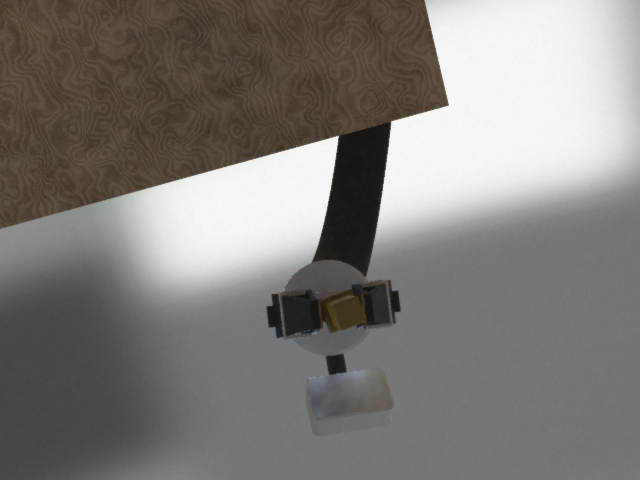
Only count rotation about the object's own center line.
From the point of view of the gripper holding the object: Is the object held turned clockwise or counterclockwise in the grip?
clockwise
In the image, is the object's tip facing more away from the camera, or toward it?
toward
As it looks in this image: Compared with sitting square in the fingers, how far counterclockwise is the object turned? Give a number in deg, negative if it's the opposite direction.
14
